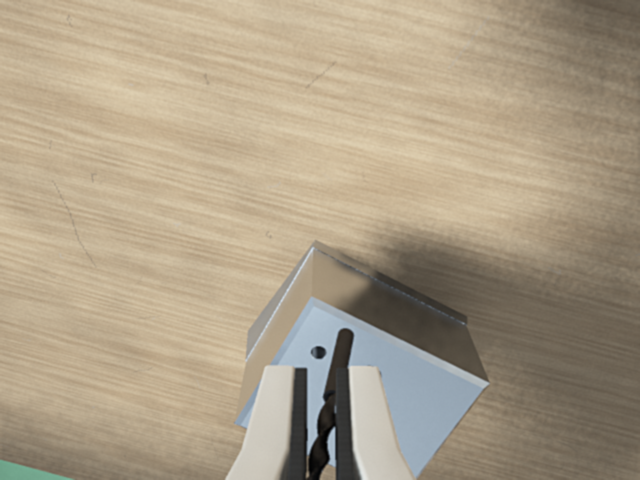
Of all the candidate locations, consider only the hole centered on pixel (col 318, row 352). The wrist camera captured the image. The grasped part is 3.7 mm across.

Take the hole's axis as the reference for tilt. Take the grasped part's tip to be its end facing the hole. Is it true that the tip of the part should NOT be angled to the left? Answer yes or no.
no
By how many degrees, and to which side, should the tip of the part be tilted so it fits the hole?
9° to the left
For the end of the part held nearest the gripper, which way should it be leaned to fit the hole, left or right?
right
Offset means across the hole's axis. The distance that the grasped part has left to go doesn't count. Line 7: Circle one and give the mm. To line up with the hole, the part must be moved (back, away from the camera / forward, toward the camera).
Back, away from the camera, 20.9 mm
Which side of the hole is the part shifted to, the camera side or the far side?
The camera side, 20.9 mm.
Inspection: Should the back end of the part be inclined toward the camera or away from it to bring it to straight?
The back end should be inclined 2° toward the camera.
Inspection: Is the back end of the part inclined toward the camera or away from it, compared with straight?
The back end is inclined 2° away from the camera.
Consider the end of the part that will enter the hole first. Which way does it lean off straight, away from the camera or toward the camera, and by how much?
Toward the camera, 2°
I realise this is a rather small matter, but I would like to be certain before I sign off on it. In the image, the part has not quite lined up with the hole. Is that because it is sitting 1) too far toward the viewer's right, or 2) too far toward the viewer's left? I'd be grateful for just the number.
1
